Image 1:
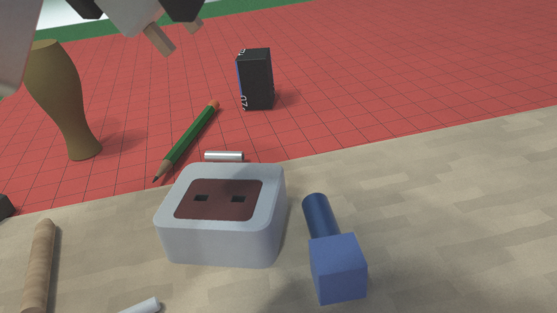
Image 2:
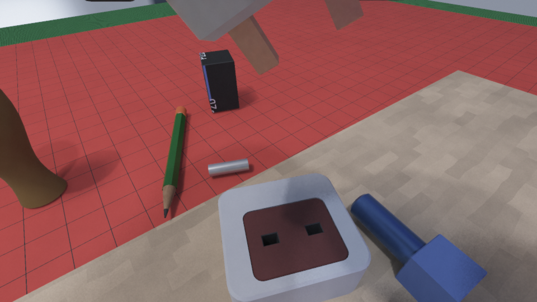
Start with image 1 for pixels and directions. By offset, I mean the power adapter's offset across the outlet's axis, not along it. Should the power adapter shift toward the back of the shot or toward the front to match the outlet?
Toward the front
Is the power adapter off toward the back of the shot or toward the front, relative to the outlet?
Toward the back
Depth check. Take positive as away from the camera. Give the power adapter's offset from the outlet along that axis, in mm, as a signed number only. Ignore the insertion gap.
+2.3
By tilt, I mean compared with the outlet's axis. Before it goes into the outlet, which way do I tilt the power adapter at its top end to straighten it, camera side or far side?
Camera side
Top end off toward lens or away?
away
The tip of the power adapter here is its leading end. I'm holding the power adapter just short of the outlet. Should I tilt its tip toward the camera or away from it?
Away from the camera.
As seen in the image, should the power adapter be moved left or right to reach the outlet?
Left
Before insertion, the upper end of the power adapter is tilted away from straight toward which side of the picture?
Left
